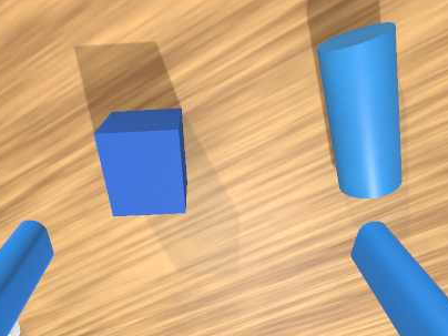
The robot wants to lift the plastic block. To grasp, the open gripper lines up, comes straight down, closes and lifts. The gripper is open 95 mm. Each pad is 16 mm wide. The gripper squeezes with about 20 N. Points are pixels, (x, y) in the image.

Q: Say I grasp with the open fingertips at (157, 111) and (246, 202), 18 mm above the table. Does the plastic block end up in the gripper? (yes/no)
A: no
